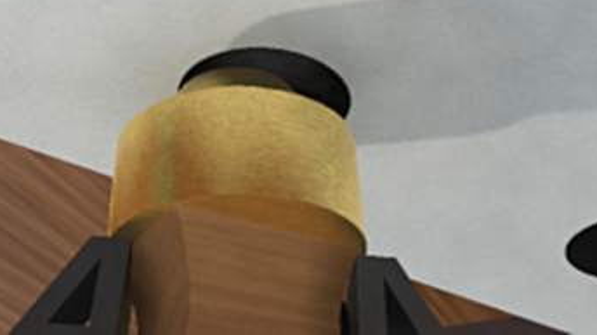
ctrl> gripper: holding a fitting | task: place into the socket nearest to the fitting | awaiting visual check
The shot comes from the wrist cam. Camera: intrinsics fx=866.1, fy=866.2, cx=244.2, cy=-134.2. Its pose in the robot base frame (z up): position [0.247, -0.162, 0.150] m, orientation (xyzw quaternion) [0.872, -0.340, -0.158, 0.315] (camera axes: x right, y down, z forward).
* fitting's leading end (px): (235, 99)
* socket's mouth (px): (263, 100)
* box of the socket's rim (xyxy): [177, 47, 351, 147]
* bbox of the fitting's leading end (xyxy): [178, 67, 292, 129]
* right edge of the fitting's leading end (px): (292, 100)
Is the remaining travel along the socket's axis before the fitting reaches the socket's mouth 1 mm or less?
yes
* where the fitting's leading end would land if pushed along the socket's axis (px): (236, 94)
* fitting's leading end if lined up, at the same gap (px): (263, 105)
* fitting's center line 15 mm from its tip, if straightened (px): (227, 203)
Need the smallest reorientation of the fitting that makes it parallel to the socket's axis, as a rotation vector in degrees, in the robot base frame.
[-5, -2, 0]
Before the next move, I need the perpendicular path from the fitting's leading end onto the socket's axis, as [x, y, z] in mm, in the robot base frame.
[2.0, -3.4, 0.0]
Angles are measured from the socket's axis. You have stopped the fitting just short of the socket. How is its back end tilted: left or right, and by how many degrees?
Right, 4°
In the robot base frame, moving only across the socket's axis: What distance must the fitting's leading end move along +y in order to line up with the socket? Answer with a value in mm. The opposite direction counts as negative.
-3.4
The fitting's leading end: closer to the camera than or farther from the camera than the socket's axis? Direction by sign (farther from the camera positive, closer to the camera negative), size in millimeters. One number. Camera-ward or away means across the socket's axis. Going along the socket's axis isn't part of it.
-0.9
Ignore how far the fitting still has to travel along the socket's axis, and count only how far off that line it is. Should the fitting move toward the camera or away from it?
away
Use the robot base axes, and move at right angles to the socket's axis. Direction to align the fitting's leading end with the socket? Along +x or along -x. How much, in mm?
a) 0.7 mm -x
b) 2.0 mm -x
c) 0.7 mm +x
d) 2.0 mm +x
d
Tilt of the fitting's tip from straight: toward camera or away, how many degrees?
Toward, 2°
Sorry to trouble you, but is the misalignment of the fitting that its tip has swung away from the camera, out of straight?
No
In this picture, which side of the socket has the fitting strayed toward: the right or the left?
It has strayed toward the left.
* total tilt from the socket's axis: 5°
